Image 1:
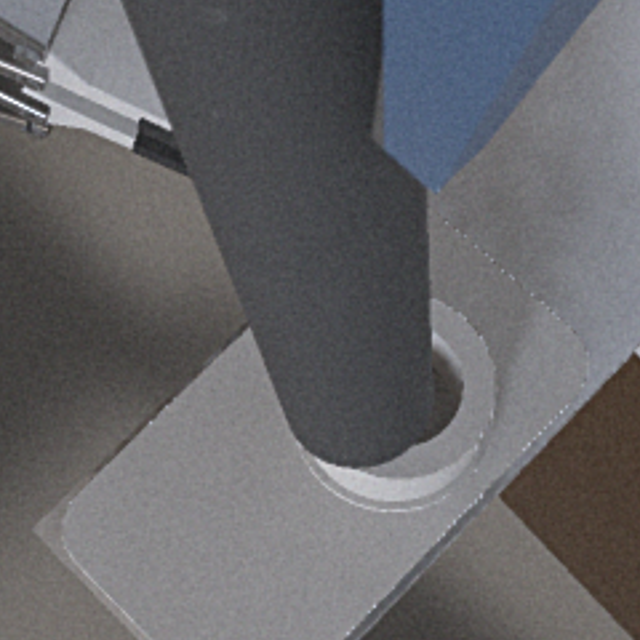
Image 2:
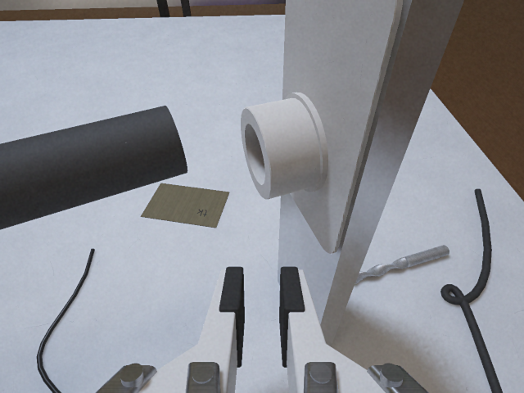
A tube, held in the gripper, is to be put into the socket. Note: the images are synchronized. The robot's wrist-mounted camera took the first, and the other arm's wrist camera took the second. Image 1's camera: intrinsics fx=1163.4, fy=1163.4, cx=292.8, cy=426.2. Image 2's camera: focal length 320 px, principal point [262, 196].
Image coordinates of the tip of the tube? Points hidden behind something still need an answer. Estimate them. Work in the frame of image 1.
[357, 396]
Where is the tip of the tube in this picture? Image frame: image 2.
[176, 140]
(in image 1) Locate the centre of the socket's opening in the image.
[397, 383]
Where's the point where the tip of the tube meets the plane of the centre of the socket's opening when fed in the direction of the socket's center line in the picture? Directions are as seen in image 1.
[355, 439]
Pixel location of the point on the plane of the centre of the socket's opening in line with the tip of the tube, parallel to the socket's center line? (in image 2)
[251, 124]
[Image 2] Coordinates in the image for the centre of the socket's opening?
[254, 154]
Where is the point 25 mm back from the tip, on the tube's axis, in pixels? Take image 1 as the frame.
[346, 343]
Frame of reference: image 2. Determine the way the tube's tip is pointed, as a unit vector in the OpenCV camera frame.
[0.90, -0.32, 0.31]
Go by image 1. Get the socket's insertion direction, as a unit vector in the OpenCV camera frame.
[0.04, 0.25, 0.97]
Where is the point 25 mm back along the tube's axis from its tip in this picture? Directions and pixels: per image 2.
[110, 157]
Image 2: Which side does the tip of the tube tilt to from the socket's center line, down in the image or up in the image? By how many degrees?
3° up
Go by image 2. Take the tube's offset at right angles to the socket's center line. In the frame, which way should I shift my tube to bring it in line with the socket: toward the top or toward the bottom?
bottom
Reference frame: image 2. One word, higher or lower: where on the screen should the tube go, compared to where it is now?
lower
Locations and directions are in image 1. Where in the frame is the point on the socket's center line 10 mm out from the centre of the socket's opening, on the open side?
[399, 369]
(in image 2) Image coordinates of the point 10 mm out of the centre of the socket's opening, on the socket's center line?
[232, 159]
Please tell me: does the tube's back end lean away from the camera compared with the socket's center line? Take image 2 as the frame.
no
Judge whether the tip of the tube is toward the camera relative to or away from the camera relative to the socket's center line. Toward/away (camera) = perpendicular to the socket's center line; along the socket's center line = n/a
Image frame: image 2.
toward
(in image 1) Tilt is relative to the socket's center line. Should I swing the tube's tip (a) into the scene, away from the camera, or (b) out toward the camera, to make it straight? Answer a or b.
a
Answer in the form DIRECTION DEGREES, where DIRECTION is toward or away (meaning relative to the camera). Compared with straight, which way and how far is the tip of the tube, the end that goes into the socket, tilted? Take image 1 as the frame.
toward 3
